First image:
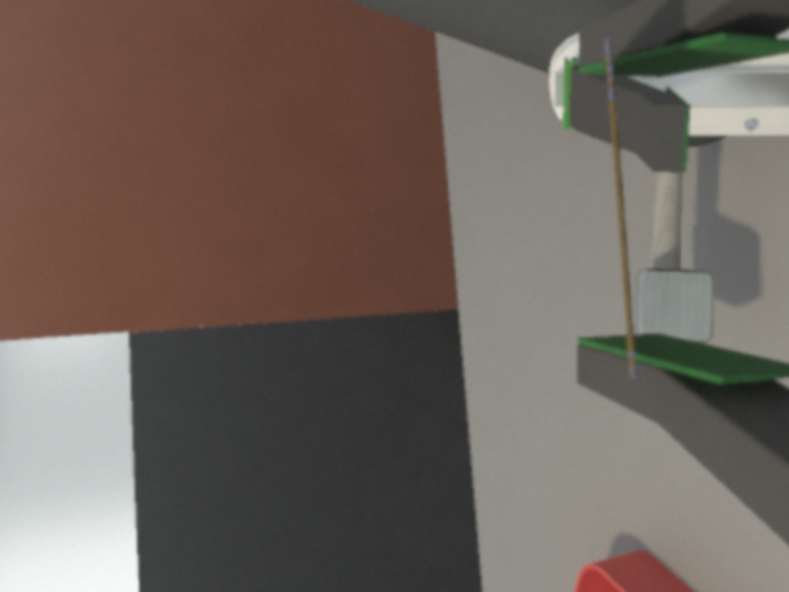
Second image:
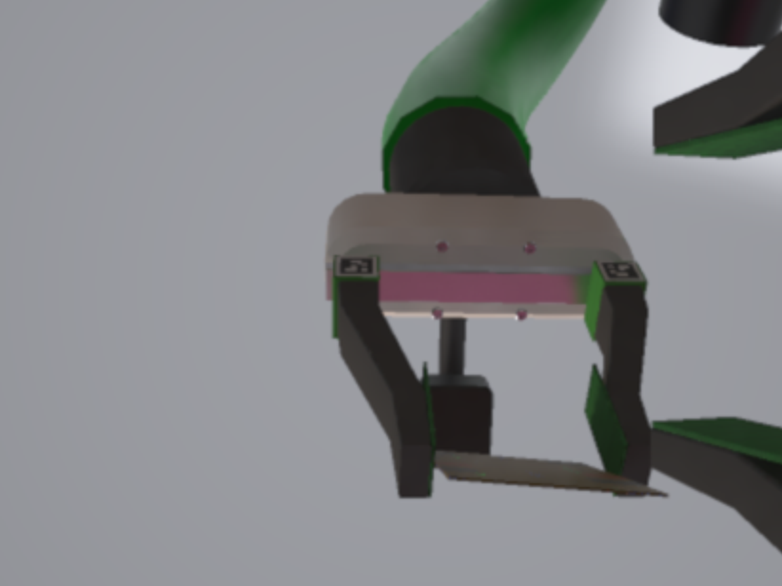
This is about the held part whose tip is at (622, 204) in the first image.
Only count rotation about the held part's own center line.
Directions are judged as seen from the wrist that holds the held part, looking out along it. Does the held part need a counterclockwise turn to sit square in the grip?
No

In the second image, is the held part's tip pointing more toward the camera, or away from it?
Toward

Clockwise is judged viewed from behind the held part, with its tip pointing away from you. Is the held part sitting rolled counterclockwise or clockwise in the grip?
Counterclockwise

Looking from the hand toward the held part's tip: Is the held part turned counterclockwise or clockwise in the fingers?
Counterclockwise

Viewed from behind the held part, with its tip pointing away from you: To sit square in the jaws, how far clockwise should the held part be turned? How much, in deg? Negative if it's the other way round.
5
